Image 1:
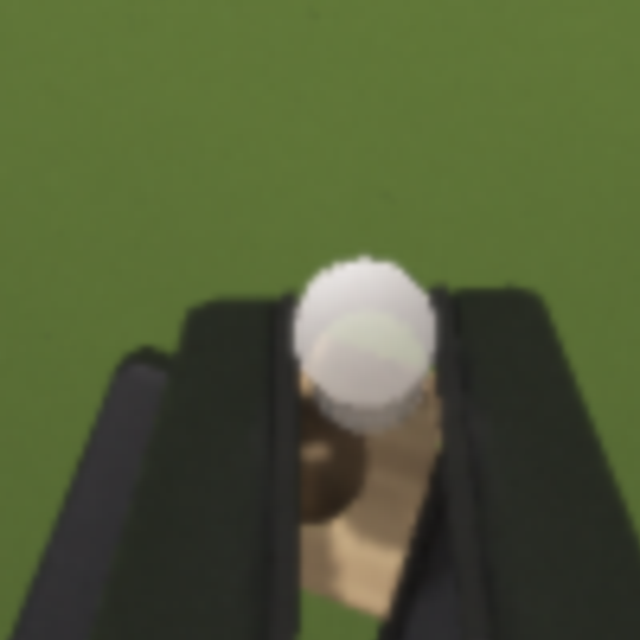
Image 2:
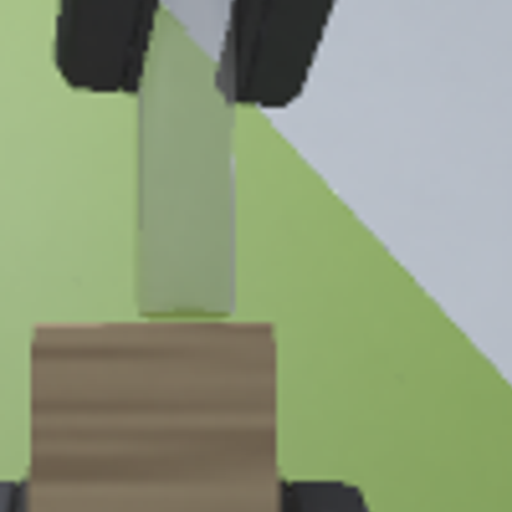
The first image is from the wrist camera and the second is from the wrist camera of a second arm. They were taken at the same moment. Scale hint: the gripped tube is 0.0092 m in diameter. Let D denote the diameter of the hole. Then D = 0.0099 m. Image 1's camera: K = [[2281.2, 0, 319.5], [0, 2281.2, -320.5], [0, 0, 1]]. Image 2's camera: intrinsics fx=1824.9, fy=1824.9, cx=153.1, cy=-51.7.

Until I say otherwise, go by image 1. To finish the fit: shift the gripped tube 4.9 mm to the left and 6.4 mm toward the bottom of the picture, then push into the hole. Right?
Yes. It's already straight, so go ahead.
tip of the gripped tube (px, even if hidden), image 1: [368, 372]
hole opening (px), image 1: [306, 459]
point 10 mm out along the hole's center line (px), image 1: [302, 453]
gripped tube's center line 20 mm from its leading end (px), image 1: [366, 351]
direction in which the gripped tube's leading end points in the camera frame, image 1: [0.02, 0.36, 0.93]
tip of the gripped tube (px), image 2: [186, 315]
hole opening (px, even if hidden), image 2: [158, 332]
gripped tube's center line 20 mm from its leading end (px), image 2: [185, 103]
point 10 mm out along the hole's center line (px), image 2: [158, 218]
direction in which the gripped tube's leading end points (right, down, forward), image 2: [0.00, 0.95, -0.31]
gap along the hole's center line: 2.3 mm
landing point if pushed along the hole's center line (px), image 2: [186, 341]
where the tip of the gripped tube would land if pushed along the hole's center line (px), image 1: [368, 374]
